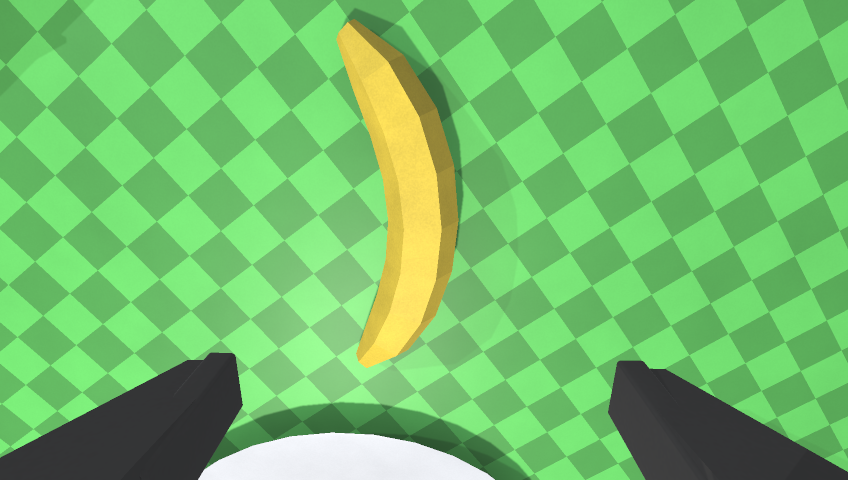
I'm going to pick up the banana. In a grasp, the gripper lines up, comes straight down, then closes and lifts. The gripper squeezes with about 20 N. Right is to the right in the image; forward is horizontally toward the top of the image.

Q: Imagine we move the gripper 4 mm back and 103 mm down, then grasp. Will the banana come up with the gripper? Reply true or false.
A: false
